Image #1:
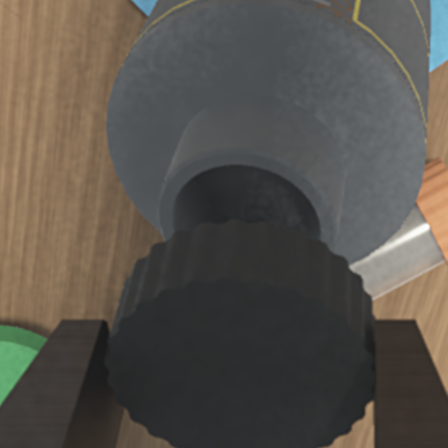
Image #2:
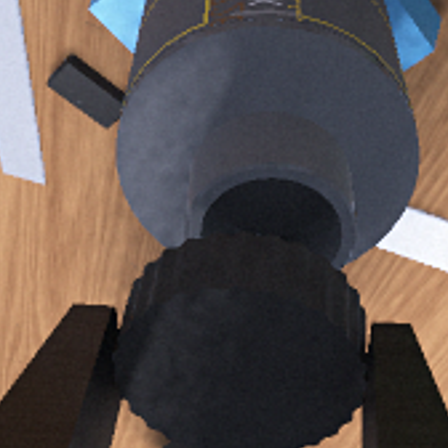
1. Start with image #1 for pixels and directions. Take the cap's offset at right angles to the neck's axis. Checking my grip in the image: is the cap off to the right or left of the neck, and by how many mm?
Right, 4 mm
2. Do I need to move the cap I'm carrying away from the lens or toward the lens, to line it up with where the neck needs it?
I need to move it away from the lens.
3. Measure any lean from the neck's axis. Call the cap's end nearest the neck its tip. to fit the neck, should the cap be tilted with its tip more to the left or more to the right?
right
